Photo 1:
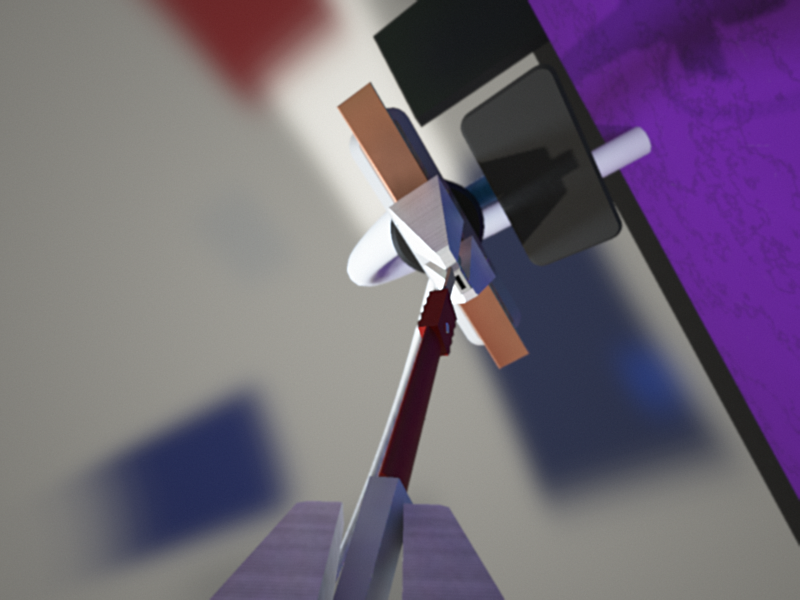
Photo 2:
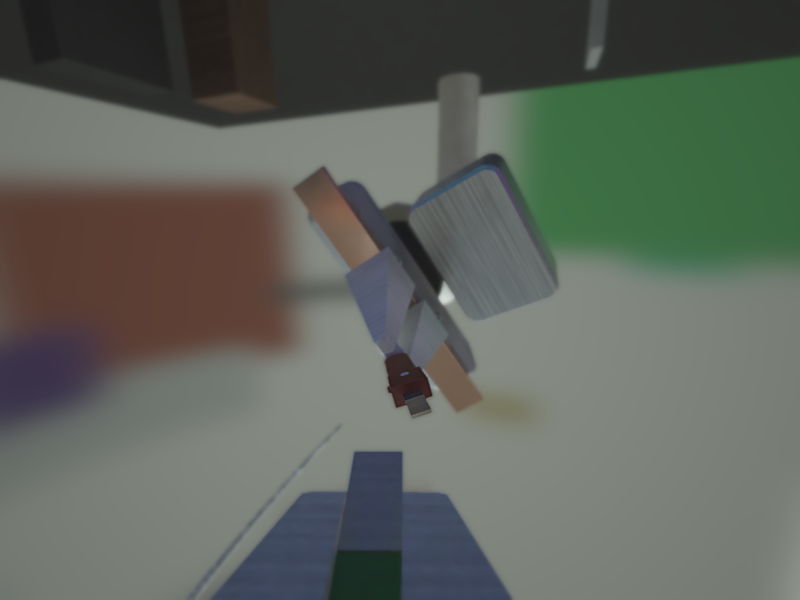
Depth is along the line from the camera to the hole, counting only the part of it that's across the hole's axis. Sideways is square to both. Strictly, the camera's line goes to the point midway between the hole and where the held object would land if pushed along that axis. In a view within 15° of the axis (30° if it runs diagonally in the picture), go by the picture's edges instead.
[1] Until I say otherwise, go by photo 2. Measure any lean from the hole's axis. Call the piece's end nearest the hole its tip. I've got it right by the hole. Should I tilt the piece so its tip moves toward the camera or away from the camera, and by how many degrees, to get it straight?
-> Tip away from the camera, 20°
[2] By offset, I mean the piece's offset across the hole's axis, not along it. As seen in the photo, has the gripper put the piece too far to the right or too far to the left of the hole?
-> It has put it too far to the right.
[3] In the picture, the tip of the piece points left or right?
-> right
